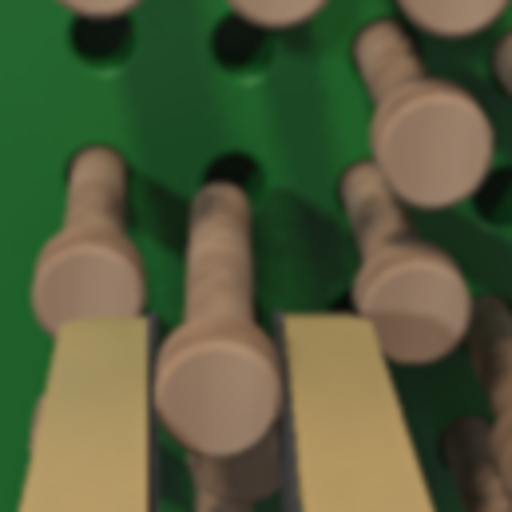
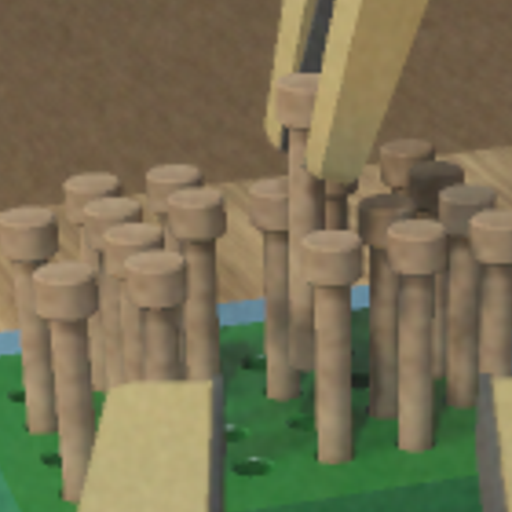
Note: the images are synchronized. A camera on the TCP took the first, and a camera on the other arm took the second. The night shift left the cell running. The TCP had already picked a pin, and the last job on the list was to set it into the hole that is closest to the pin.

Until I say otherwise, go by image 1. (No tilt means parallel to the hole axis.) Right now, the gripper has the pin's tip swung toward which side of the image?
Right
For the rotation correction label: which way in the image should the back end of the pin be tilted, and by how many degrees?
Right, 2.2°
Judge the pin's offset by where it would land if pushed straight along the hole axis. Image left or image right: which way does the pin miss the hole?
Image left
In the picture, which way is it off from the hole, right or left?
left
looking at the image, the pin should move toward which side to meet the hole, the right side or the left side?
the right side
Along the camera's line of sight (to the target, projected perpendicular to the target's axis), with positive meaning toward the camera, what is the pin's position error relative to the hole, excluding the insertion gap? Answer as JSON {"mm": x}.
{"mm": 0.9}
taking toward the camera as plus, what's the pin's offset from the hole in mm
+0.9 mm
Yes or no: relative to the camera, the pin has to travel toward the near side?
No
